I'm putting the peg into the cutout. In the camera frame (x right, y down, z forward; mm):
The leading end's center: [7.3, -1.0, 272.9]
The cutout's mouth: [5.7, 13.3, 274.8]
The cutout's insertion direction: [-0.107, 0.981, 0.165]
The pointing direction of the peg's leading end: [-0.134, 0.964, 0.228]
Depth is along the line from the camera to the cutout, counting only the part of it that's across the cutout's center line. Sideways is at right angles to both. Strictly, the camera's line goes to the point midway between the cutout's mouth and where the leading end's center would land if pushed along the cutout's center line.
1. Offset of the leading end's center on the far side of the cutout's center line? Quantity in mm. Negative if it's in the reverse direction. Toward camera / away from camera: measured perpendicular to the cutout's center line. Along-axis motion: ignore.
0.5
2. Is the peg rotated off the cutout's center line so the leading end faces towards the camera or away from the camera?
away
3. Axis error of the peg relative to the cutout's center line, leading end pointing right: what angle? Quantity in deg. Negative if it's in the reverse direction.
-2
